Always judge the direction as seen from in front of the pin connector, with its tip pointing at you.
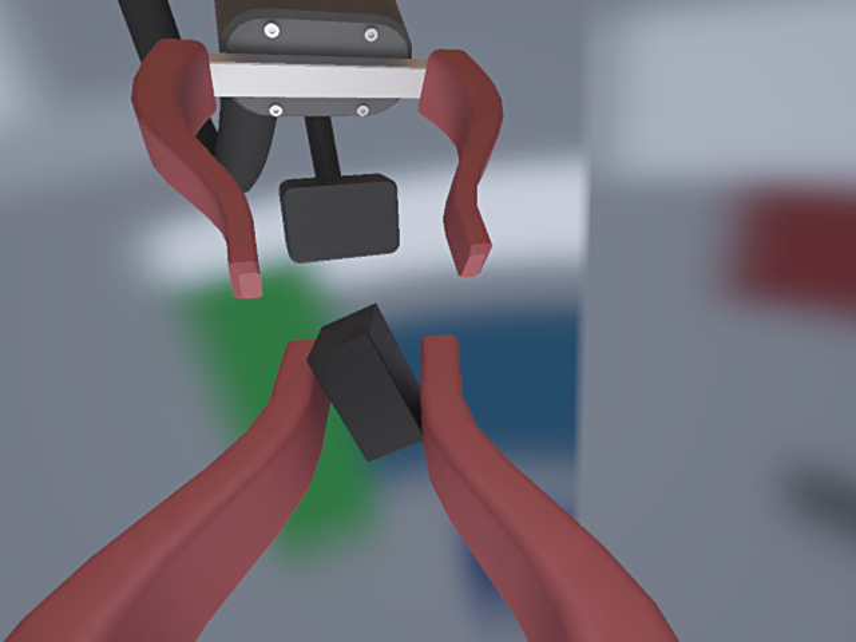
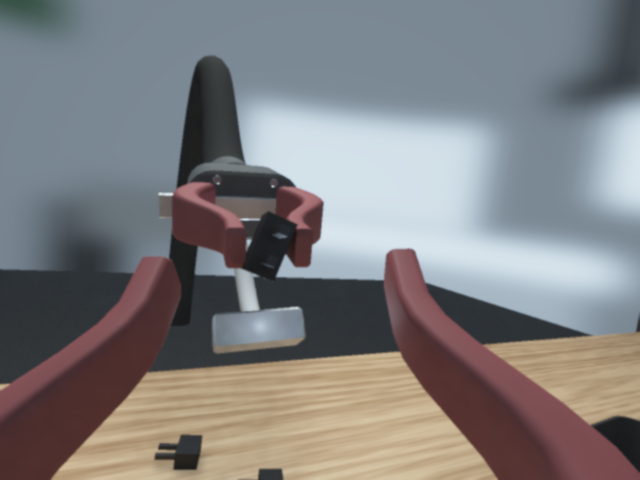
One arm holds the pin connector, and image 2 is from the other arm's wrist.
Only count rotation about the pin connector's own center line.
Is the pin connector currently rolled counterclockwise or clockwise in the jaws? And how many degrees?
clockwise, 23 degrees
